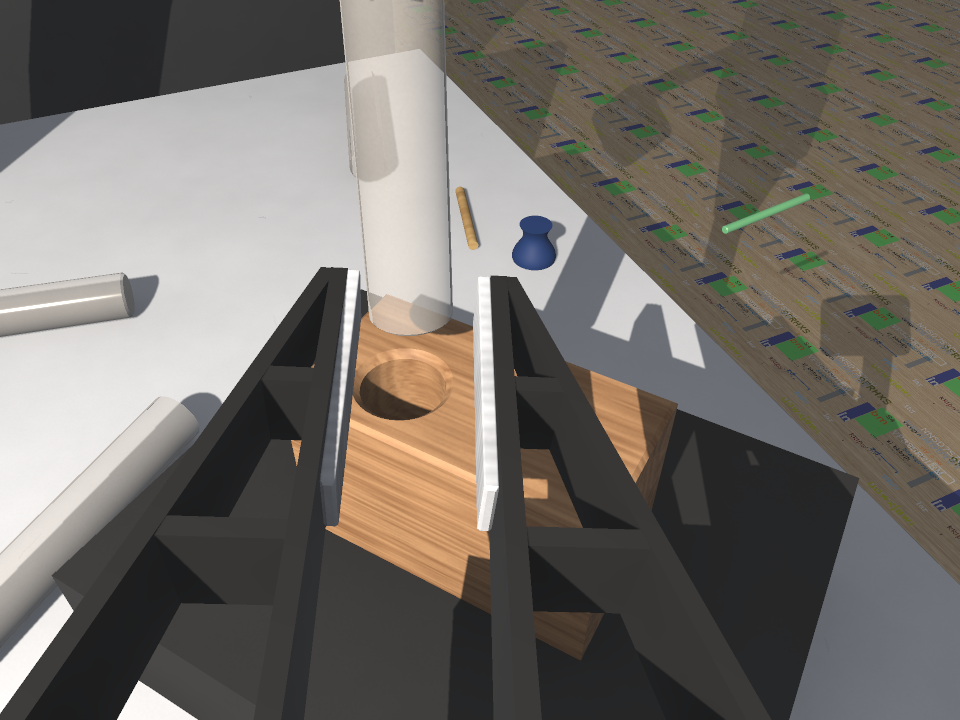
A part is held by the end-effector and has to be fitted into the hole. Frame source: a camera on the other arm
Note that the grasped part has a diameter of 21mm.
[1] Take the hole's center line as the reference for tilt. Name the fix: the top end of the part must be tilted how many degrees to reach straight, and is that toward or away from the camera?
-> 9 degrees toward the camera

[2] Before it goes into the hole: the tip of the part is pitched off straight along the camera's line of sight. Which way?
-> Toward the lens

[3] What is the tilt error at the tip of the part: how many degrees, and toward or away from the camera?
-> 9° toward the camera

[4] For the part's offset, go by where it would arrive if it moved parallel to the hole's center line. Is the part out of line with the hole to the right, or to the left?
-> right

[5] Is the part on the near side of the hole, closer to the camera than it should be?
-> No

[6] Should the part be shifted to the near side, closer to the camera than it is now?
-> Yes

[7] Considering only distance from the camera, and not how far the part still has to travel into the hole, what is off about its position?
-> It is too far from the camera
